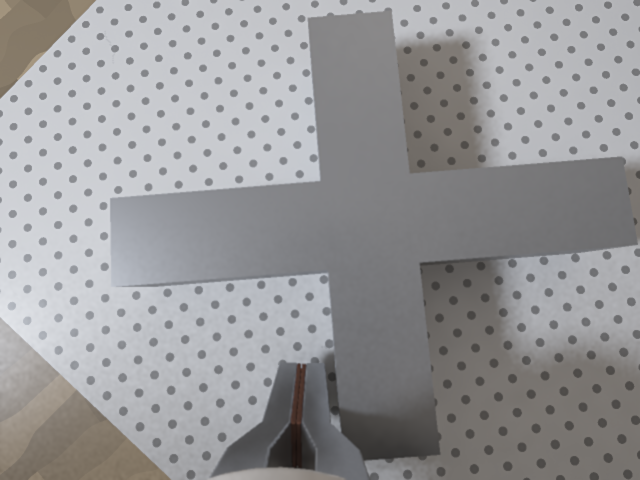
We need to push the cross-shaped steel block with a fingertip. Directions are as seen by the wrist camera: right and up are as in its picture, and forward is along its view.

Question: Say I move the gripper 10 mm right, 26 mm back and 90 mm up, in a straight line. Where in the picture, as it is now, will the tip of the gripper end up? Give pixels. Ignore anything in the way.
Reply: (333, 86)

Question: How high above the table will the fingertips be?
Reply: 45 mm

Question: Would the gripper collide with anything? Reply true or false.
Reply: true

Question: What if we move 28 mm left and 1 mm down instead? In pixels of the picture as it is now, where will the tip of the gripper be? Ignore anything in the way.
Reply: (218, 389)
